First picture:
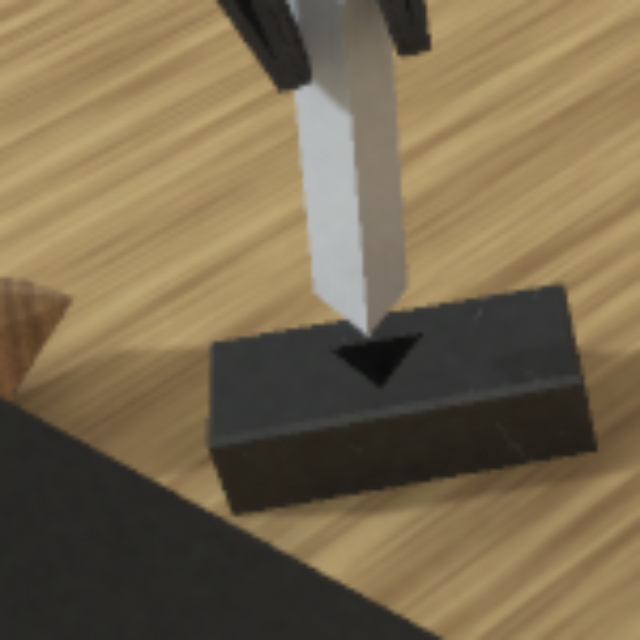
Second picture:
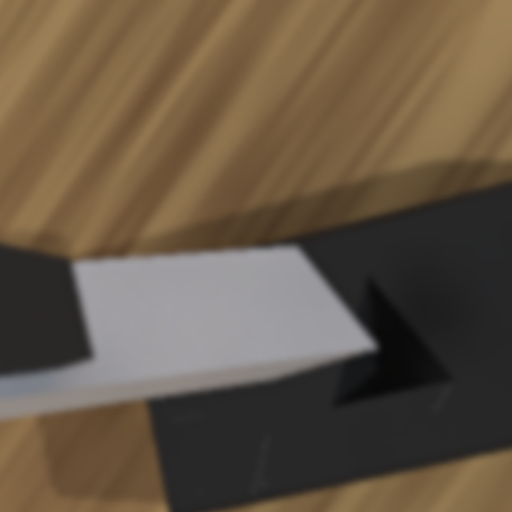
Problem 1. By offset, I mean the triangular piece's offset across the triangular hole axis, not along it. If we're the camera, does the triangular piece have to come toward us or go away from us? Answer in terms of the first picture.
away from us

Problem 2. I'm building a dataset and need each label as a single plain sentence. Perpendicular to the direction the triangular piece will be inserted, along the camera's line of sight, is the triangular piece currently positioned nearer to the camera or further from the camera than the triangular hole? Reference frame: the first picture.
It is positioned nearer to the camera.

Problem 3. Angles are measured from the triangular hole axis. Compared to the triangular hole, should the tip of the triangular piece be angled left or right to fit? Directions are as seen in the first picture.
Right.

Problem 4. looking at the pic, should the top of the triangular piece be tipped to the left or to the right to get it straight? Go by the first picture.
left
